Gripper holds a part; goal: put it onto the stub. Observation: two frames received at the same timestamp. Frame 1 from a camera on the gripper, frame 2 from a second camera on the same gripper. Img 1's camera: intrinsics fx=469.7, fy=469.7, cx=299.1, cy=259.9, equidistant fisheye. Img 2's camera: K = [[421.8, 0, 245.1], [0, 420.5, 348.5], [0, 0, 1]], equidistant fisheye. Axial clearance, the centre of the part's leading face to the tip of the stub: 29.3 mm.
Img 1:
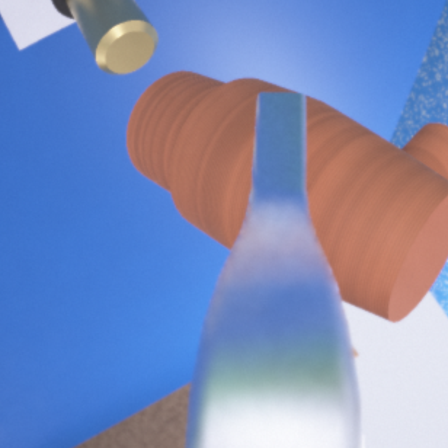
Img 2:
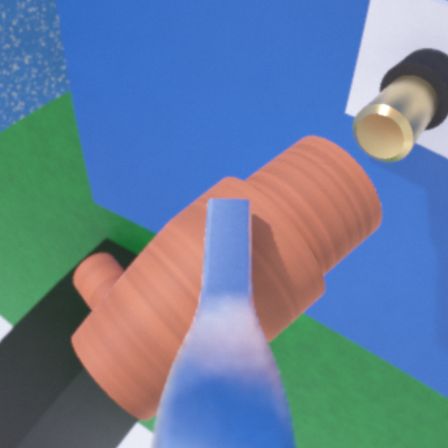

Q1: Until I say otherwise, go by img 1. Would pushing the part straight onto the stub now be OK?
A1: No. Tilt the part's back end 20.2° to the left and 16.1° further from the camera, pivoting on its leading end. Then push it straight on.
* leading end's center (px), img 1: (175, 126)
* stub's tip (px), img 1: (129, 52)
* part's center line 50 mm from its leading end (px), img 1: (363, 221)
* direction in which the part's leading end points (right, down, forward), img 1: [-0.75, -0.46, 0.47]
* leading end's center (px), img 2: (338, 185)
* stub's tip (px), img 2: (380, 136)
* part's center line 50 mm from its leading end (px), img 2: (157, 335)
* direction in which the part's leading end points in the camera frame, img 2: [0.75, -0.66, 0.07]
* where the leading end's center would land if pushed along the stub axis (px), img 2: (380, 136)
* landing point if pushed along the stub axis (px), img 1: (129, 52)
